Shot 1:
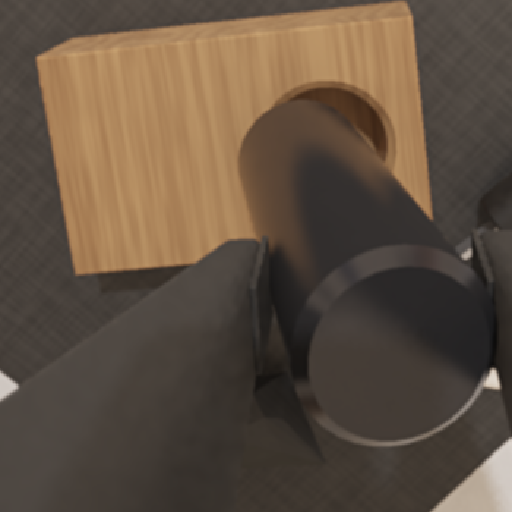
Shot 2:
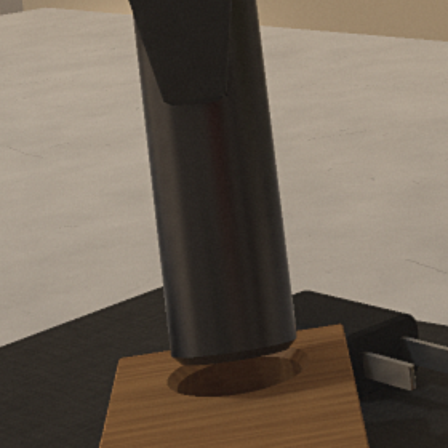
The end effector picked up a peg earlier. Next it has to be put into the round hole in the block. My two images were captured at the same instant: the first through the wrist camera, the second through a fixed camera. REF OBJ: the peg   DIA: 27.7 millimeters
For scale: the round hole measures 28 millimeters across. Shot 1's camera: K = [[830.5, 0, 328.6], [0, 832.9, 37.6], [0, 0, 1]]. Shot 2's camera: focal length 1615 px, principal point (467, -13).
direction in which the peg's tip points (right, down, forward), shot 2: [0.13, 0.99, -0.11]
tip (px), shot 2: (235, 355)
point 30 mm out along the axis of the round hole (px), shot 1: (322, 196)
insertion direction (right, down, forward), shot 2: [0.11, 0.99, 0.11]
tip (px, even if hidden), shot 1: (299, 158)

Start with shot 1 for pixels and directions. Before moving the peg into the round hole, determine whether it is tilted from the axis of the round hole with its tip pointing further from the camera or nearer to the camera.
further

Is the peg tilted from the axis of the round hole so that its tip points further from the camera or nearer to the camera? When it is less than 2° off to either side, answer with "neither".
further
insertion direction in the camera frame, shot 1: [0.03, -0.18, 0.98]
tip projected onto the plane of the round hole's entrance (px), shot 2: (238, 378)

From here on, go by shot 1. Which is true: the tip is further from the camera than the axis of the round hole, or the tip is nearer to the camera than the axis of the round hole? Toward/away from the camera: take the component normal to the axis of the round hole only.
further

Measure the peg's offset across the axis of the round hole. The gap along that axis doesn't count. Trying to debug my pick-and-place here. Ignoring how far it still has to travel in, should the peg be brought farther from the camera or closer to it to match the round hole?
Closer
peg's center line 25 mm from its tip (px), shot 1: (319, 196)
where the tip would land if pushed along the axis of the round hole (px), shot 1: (301, 150)

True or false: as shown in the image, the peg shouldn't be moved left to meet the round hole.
True

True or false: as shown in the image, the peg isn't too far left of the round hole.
False
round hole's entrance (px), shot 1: (327, 148)
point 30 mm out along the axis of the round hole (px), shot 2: (221, 240)
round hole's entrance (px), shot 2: (238, 370)
